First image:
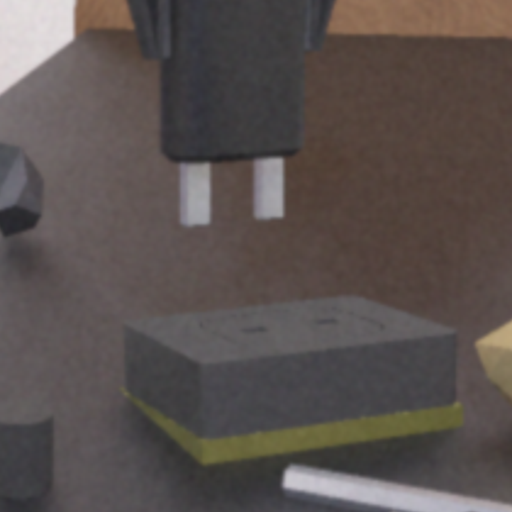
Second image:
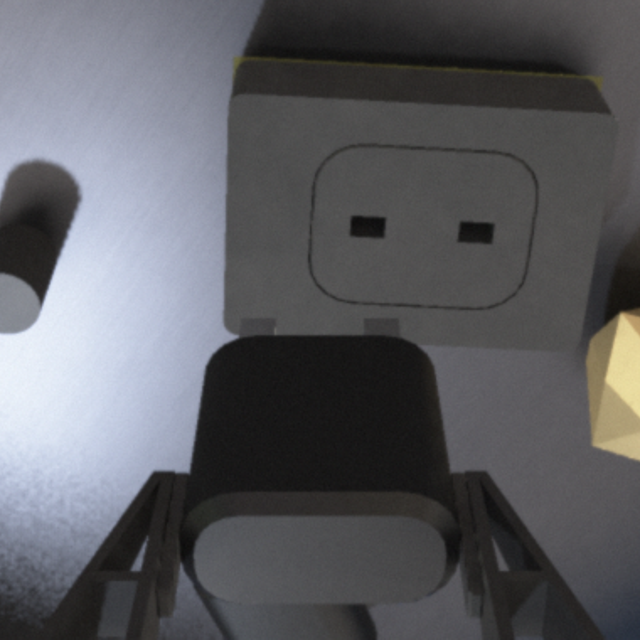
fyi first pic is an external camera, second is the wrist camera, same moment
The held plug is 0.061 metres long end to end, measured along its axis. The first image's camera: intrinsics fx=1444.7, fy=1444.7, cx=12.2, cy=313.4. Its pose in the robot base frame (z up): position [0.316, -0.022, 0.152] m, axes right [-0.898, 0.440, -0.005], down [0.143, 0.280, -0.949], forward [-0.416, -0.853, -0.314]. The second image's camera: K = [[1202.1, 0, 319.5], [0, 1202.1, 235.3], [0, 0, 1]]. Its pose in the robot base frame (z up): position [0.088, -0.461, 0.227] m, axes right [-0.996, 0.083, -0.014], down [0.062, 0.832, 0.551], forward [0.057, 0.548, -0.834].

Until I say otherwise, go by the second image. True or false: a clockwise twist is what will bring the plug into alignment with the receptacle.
True
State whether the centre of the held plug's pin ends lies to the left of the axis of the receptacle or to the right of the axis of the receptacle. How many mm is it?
Left, 20.6 mm
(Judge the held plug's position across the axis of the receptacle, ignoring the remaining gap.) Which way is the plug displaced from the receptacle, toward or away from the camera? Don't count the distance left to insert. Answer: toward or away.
away
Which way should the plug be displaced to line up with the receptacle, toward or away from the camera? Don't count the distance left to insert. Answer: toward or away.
toward
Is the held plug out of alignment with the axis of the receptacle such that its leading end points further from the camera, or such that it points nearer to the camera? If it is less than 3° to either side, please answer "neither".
neither
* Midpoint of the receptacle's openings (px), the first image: (290, 325)
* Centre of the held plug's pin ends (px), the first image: (232, 221)
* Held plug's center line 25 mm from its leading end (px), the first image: (232, 126)
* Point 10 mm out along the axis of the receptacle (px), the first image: (291, 290)
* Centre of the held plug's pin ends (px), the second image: (320, 326)
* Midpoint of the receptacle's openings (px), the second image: (422, 229)
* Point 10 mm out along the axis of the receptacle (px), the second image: (425, 253)
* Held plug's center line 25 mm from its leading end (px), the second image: (320, 407)
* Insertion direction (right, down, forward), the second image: [0.01, -0.46, 0.89]
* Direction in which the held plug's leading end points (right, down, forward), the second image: [0.00, -0.46, 0.89]
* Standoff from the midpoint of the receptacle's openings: 31.3 mm
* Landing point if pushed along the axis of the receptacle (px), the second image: (321, 245)
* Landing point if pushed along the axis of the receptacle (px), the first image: (232, 337)
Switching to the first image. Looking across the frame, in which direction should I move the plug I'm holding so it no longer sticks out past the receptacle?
To the right.
